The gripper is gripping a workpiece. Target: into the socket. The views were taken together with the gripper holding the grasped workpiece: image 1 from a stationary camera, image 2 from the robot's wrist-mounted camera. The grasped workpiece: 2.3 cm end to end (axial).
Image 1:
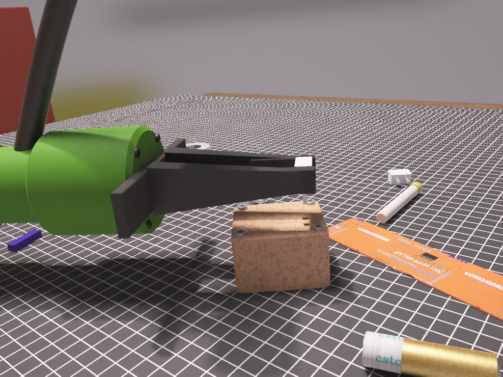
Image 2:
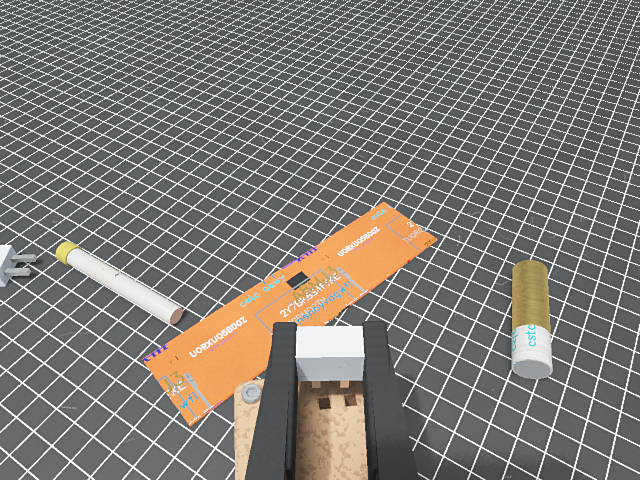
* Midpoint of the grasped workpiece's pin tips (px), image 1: (305, 200)
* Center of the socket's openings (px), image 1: (306, 221)
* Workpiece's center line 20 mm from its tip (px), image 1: (303, 167)
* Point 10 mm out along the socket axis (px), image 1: (305, 204)
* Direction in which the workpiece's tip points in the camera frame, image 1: [0.08, 0.94, 0.33]
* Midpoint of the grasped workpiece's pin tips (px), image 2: (330, 383)
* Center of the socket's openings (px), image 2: (337, 401)
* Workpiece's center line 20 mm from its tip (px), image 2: (329, 347)
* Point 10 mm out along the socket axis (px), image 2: (338, 385)
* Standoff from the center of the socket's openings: 11.5 mm
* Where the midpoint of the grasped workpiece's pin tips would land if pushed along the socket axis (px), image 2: (329, 401)
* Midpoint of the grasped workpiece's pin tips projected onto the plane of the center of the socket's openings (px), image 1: (306, 219)
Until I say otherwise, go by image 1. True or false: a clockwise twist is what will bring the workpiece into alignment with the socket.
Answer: False
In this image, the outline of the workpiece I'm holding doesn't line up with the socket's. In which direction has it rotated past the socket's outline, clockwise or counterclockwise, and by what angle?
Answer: Clockwise, 7°.
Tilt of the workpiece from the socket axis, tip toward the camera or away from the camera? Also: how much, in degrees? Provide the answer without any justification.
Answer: Toward, 1 degree
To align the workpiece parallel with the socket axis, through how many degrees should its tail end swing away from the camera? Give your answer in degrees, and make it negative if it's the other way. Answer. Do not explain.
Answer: -1
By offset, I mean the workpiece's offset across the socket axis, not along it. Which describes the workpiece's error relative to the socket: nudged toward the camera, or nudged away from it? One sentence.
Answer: It's nudged away from the camera.
